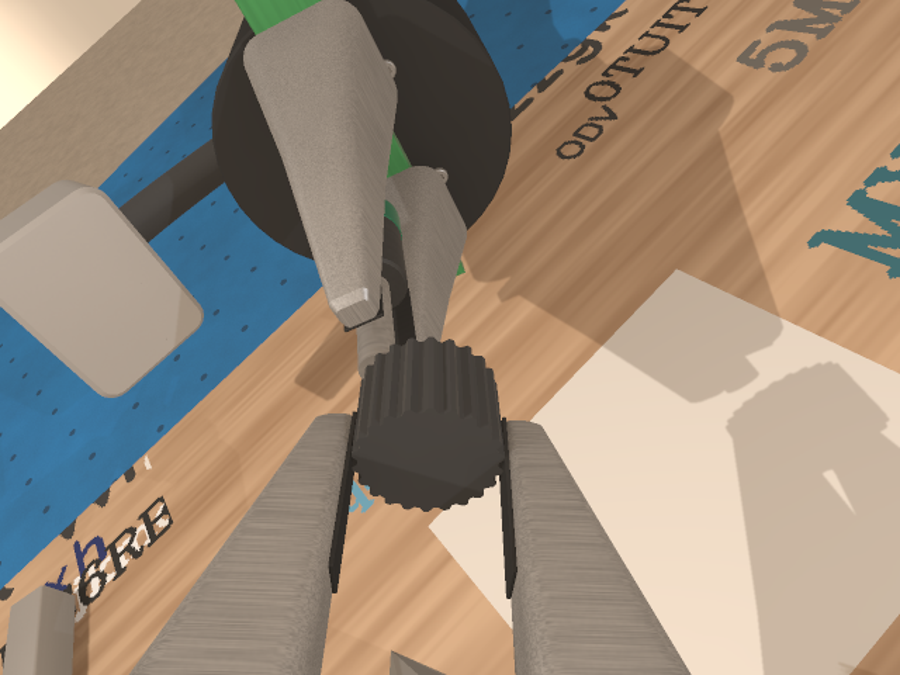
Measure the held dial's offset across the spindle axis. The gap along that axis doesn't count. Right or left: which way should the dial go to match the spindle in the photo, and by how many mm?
Left, 8.3 mm

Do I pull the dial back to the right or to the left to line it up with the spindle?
left

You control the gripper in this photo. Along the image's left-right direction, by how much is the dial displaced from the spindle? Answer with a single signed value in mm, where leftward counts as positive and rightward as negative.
-8.3 mm

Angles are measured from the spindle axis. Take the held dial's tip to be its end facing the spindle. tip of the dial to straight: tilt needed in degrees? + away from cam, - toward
-3°

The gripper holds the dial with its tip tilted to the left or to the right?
The tip is tilted to the right.

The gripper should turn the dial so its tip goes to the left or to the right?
So the tip goes to the left.
